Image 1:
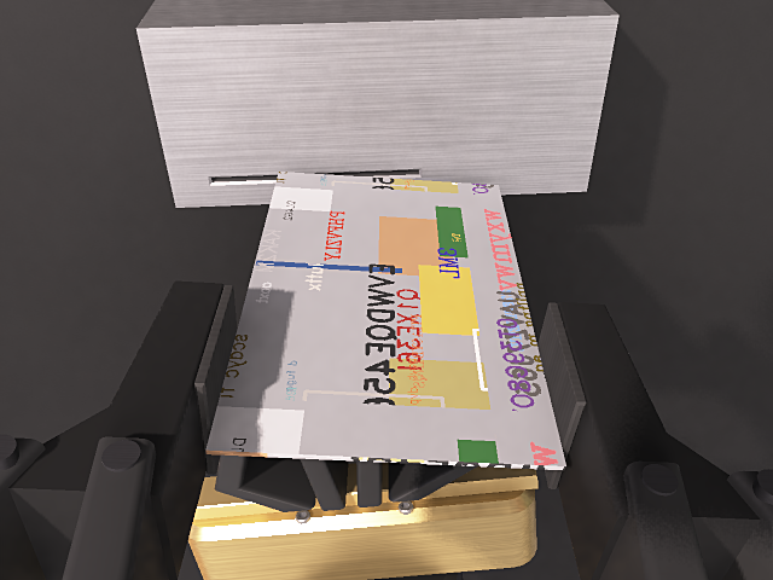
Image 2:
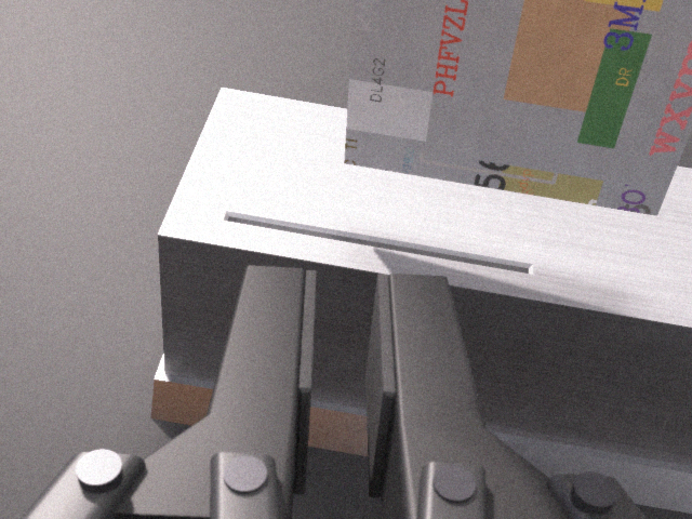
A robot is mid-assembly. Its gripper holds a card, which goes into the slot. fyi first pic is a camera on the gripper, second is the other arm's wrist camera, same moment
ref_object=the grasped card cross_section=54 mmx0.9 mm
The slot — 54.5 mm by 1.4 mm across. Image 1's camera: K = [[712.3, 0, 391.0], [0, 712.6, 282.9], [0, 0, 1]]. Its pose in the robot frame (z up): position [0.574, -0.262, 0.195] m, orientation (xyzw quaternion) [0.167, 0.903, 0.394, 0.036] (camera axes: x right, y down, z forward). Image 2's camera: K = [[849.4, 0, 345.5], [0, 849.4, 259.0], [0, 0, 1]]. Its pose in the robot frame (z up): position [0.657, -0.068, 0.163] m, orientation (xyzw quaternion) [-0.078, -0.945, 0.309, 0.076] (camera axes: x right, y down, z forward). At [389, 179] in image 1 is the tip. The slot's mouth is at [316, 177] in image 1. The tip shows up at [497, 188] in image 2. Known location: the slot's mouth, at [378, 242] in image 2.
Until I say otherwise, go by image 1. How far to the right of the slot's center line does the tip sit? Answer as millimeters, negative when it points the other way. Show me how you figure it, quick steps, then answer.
Tip at [389, 179], slot at [316, 177]
Gap along the axis ≈ 12.3 mm
Pushed straight in, it lands at [386, 156]
Its miss has a component of 70.9 px to the right
Scale that way ≈ 3.84 px/mm
Offset = 70.9 / 3.84 = 18.5 mm
Answer: 18.5
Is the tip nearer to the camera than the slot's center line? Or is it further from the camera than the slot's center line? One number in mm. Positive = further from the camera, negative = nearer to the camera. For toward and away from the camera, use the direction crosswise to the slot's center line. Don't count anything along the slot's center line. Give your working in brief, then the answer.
Image 1: tip at [389, 179], slot at [316, 177]
Image 2: tip at [497, 188], slot at [378, 242]
Let g be the gap along the axis, d the offset away from image 1's camera, and s the offset to the right in image 1
s ≈ 18.5 mm
In image 1 it looks -0.3 mm out along the axis: 0.48 g + 0.87 d - 0.09 s = -0.3
In image 2 it looks 13.1 mm out along the axis: 0.74 g - 0.67 d + 0.02 s = 13.1
Solving: g = 12.4 mm, d = -5.3 mm
Answer: -5.3
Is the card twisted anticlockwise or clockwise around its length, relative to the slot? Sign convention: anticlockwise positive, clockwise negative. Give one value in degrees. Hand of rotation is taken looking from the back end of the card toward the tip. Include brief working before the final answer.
Across its tip, its midline runs from [284, 173] to [492, 185]
Matched to the slot, that would run from [285, 180] to [493, 178]
So it's rolled about 4° clockwise
Answer: -4
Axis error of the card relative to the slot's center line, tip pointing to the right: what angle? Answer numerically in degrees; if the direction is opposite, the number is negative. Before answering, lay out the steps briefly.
Tip at [389, 179]
50 mm back along its center line: [388, 308]
If it were straight, that would be at [405, 309]
The difference has a component of 17.3 px to the left
At about 5.26 px/mm, that's 17.3 / 5.26 = 3.3 mm
Its back end leans asin(3.3 / 50) = 4° that way, so its tip points to the right
Answer: 4
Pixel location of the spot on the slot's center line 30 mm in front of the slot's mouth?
[313, 241]
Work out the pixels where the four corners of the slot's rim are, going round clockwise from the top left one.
[214, 178], [416, 170], [416, 175], [215, 183]
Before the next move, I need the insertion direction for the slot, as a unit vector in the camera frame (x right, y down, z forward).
[-0.07, -0.61, 0.79]
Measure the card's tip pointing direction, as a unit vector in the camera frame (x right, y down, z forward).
[0.00, -0.61, 0.80]
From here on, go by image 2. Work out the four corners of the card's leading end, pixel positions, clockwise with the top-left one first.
[352, 162], [648, 212], [648, 215], [351, 165]
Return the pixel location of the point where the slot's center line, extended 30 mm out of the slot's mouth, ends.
[406, 100]
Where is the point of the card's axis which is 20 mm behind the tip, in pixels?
[519, 88]
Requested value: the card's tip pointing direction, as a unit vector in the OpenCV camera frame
[-0.05, 0.72, 0.69]
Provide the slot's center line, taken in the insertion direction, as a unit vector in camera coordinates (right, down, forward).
[-0.12, 0.71, 0.69]
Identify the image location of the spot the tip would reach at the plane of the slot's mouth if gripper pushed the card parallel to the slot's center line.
[481, 240]
